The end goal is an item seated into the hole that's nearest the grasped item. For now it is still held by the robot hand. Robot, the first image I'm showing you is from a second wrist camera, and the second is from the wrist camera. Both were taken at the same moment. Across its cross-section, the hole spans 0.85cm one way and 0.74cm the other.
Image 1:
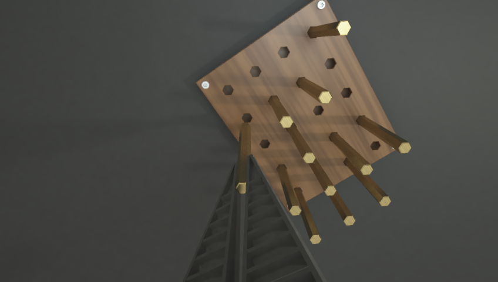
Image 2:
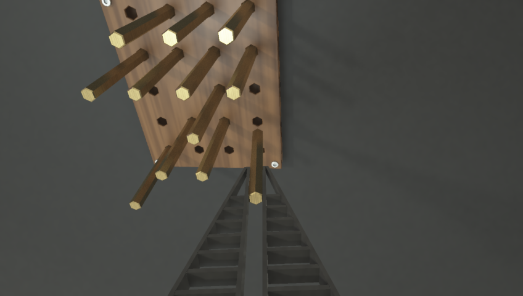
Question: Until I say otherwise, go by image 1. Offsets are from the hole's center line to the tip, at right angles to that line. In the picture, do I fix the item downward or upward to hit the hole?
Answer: Fix it upward in the picture.
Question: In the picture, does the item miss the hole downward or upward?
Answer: It misses downward in the picture.
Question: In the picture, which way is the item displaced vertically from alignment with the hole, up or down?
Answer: Down
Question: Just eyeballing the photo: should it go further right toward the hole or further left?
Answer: It should go further right.
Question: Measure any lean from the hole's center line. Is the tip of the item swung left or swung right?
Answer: It's swung right.
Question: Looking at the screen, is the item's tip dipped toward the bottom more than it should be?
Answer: No
